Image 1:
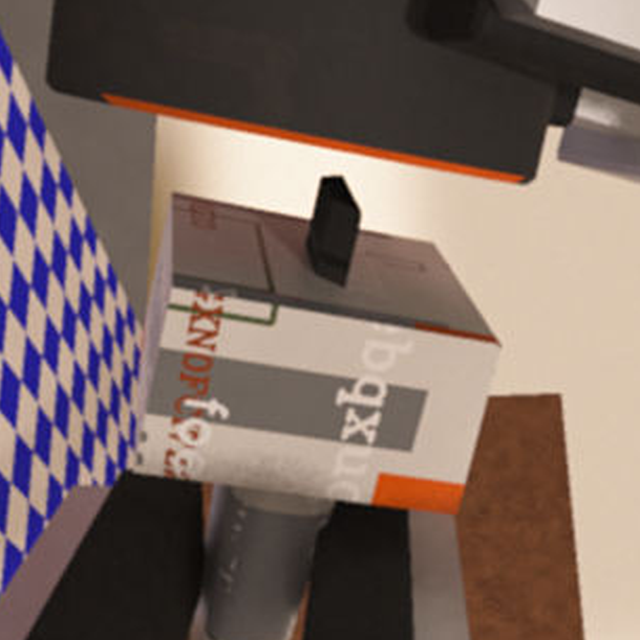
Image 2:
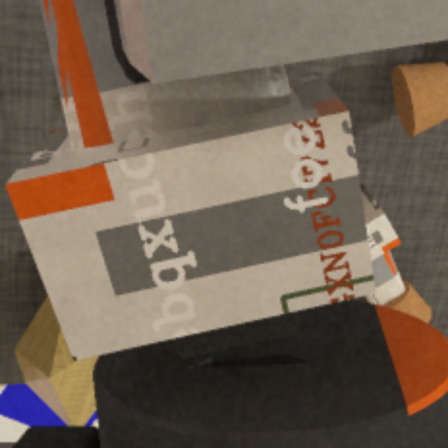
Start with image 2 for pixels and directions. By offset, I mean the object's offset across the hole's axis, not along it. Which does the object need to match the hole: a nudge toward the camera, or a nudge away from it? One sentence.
It needs a nudge away from the camera.

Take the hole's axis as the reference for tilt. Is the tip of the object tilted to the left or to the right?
The tip is tilted to the right.

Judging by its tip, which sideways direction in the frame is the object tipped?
Right

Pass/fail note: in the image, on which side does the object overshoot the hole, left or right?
Left

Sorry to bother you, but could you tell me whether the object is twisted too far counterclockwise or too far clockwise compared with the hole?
Counterclockwise
